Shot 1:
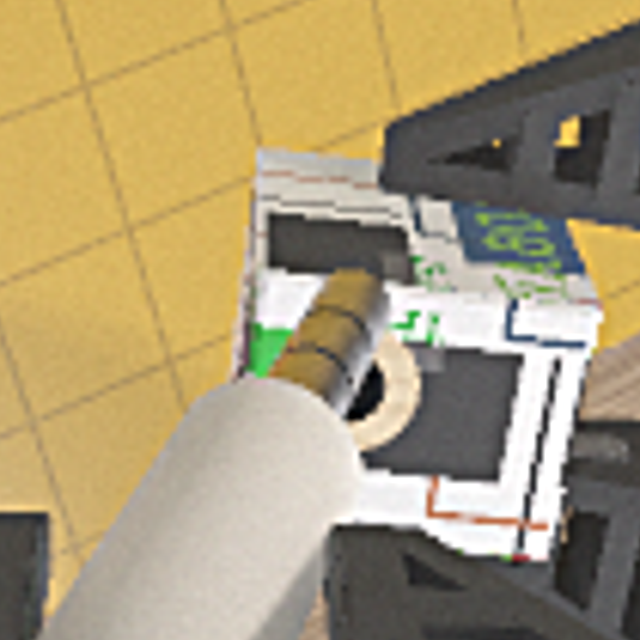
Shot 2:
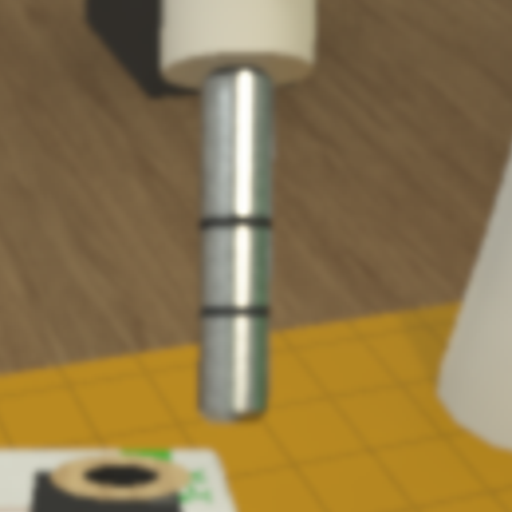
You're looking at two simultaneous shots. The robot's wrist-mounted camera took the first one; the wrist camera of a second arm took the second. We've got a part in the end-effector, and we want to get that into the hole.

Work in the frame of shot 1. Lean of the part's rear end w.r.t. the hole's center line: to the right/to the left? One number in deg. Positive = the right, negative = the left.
-14

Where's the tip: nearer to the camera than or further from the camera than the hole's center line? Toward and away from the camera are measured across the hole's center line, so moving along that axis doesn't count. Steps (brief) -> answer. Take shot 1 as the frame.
Shot 1: tip at (355, 302), hole at (345, 386)
Shot 2: tip at (232, 421), hole at (121, 475)
Let g be the gap along the axis, d the offset away from shot 1's camera, and s the offset to the right in shot 1
s ≈ 1.7 mm
In shot 1 it looks -6.7 mm out along the axis: 0.44 g + 0.9 d - 0.01 s = -6.7
In shot 2 it looks 4.9 mm out along the axis: 0.95 g - 0.08 d - 0.3 s = 4.9
Solving: g = 4.9 mm, d = -9.8 mm
Answer: nearer

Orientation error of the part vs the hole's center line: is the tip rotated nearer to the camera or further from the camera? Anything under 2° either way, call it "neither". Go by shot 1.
further
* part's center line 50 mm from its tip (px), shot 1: (183, 619)
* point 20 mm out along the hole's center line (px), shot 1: (357, 503)
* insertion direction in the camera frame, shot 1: [0.01, -0.42, 0.91]
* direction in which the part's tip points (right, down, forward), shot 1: [0.26, -0.38, 0.89]
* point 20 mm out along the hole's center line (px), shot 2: (124, 249)
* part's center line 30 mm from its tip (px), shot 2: (237, 71)
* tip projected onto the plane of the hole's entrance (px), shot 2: (230, 473)
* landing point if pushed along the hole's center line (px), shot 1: (352, 279)

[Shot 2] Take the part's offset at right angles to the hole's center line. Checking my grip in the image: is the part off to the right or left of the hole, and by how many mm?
Right, 9.9 mm
